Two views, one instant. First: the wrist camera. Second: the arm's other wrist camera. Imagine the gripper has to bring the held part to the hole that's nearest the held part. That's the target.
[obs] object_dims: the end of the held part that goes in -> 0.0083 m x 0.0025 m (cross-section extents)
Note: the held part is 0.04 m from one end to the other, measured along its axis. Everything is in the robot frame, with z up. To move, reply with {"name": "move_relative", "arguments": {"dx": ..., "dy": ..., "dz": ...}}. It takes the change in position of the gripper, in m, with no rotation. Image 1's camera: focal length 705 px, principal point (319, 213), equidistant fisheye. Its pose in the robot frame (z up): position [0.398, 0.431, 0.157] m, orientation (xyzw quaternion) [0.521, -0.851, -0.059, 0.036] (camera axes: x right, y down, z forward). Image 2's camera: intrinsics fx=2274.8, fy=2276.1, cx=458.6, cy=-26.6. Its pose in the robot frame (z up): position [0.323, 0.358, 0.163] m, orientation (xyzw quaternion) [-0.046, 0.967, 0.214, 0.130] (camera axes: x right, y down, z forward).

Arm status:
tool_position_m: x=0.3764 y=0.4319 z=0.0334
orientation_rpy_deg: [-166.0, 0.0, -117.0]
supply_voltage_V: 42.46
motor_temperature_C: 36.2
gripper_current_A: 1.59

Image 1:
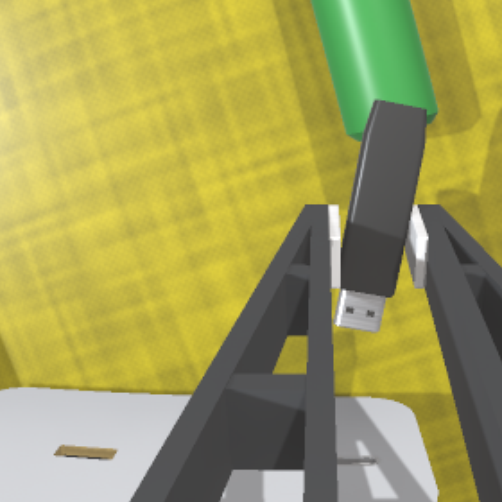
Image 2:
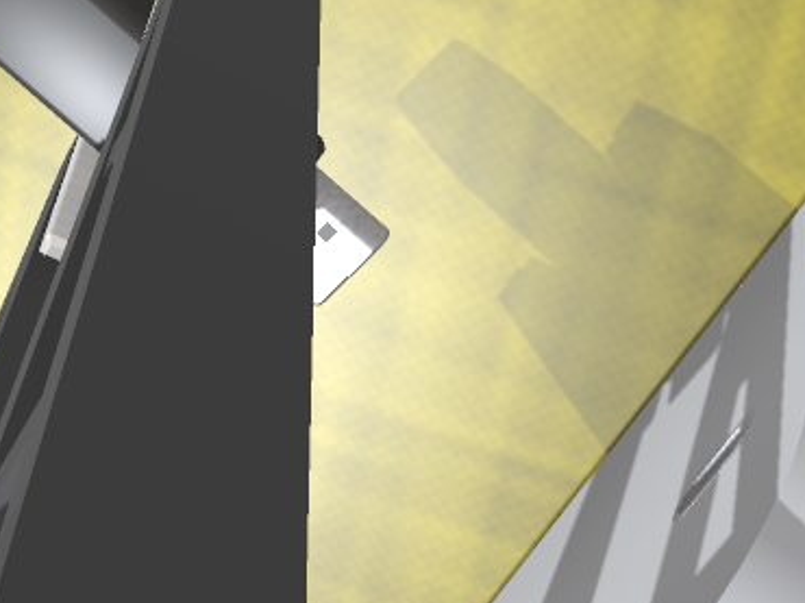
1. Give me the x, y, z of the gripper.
x=0.3764 y=0.4319 z=0.0334
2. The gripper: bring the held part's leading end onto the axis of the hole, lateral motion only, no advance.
{"name": "move_relative", "arguments": {"dx": -0.0001, "dy": -0.0001, "dz": -0.0029}}
